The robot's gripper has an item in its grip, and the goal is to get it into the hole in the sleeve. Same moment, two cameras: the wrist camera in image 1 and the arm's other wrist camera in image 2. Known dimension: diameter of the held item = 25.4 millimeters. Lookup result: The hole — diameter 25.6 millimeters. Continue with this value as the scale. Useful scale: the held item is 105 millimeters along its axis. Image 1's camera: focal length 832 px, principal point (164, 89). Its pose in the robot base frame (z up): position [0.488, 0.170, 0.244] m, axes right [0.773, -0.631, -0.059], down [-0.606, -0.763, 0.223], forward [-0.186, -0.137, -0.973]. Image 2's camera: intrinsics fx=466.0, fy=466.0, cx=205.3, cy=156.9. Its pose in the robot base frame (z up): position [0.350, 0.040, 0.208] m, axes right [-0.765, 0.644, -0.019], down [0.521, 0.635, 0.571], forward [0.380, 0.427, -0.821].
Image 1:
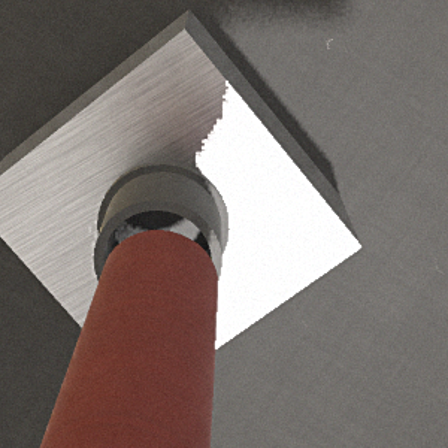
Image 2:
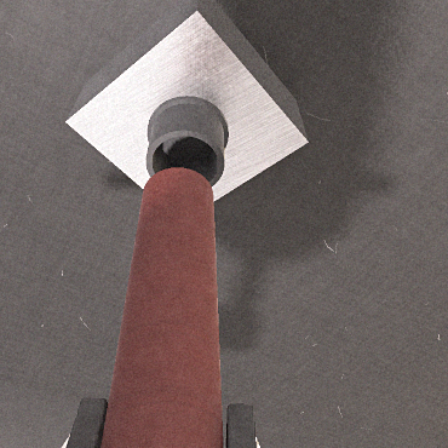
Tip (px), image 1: (160, 284)
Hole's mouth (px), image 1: (157, 261)
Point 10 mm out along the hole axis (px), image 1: (154, 280)
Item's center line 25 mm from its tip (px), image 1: (147, 347)
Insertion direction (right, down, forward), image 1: [0.06, -0.22, 0.97]
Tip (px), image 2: (178, 196)
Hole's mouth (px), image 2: (185, 164)
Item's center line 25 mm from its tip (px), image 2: (175, 246)
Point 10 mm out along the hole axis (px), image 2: (183, 179)
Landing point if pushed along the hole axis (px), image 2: (181, 168)
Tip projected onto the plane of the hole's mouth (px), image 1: (164, 252)
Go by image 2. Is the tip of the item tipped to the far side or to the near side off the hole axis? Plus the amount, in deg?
1.4 degrees to the far side
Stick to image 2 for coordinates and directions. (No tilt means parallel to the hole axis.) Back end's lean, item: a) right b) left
a
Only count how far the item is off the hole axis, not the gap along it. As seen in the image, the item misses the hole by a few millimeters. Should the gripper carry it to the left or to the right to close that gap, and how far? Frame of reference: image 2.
To the right, 1.3 mm
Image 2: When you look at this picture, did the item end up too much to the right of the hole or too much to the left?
left
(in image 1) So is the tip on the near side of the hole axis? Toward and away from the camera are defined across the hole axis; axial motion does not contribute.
Yes
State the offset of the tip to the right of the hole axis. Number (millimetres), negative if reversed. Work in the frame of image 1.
1.3
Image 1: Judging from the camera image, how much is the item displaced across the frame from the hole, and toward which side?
1.3 mm toward the right
